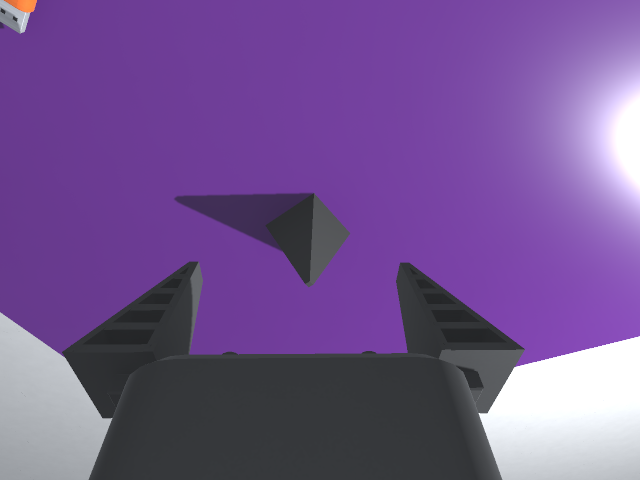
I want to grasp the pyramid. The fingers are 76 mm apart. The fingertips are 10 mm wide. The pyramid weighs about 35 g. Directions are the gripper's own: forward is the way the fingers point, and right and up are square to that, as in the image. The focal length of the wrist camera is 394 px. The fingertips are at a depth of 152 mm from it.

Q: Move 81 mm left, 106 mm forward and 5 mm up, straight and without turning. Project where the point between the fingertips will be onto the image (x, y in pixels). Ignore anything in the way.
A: (161, 139)

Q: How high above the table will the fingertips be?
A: 10 mm

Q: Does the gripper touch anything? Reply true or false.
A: false

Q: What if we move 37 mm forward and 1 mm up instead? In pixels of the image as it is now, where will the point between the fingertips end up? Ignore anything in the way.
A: (301, 214)

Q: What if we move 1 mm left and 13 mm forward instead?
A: (299, 251)
